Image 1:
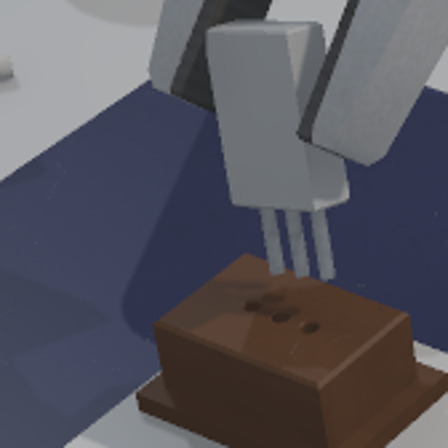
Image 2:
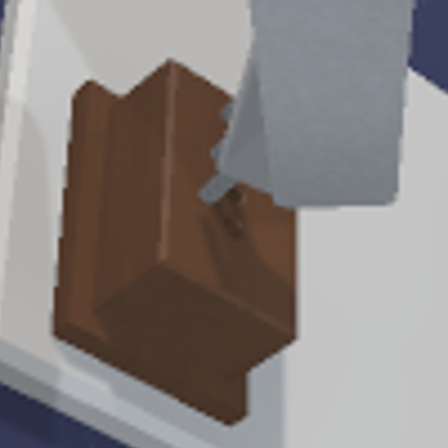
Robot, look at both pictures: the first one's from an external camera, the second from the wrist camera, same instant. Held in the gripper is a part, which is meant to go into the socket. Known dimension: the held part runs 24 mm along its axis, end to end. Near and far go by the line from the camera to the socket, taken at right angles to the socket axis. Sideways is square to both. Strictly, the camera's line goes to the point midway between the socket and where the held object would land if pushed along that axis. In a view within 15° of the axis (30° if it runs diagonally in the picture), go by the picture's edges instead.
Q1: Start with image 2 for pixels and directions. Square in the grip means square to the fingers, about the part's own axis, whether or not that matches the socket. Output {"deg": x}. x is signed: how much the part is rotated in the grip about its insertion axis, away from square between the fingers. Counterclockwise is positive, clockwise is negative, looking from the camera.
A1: {"deg": -6}
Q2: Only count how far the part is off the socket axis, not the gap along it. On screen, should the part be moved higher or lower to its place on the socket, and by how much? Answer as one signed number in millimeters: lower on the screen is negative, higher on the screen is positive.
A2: -3 mm
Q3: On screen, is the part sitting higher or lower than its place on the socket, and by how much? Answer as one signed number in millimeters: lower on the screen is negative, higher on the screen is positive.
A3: +3 mm
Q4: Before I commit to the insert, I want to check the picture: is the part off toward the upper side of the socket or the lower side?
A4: It's off toward the upper side in the picture.
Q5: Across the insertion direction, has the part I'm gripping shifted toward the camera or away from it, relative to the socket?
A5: It has shifted toward the camera.
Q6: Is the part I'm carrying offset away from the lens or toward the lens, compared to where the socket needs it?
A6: It's offset toward the lens.
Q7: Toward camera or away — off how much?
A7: 2 mm toward the camera.
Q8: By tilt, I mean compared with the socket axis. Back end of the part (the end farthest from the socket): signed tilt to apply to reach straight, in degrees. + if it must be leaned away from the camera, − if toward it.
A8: 21°
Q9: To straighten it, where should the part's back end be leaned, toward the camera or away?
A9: It should be leaned away from the camera.
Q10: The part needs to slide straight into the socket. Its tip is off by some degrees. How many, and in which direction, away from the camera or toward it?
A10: 21 degrees, away from the camera.
